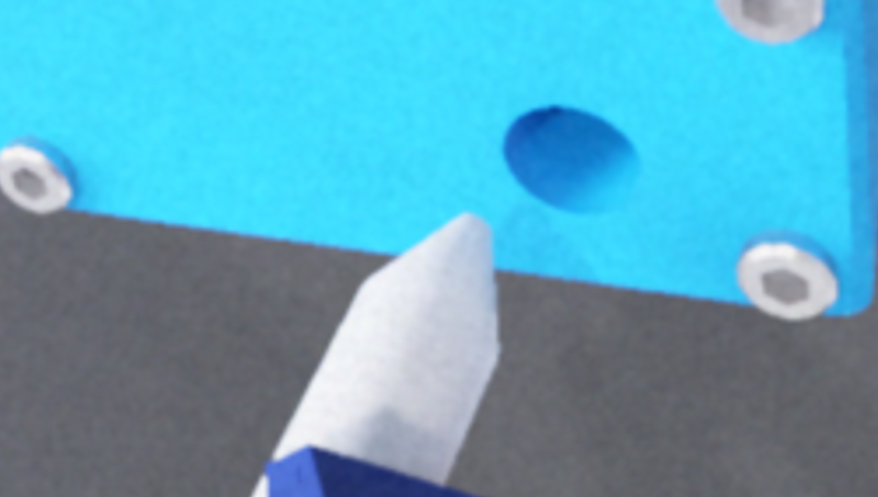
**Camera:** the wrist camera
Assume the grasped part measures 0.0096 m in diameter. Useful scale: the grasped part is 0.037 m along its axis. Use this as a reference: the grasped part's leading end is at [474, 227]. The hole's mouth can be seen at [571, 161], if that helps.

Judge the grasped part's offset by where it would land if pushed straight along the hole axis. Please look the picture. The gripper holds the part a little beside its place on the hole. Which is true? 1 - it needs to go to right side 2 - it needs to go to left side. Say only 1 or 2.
1
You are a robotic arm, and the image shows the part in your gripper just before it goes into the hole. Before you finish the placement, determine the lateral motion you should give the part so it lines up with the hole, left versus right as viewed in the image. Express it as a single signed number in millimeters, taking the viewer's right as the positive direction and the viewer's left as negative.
+5 mm
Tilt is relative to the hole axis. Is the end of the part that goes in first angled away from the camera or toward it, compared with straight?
toward
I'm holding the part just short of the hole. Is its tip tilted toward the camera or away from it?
Toward the camera.
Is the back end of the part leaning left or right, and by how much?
Left, 5°
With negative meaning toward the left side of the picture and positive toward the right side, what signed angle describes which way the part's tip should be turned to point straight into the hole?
-5°
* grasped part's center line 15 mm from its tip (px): [389, 407]
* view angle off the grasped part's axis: 53°
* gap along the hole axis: 9 mm
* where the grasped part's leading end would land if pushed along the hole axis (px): [506, 137]
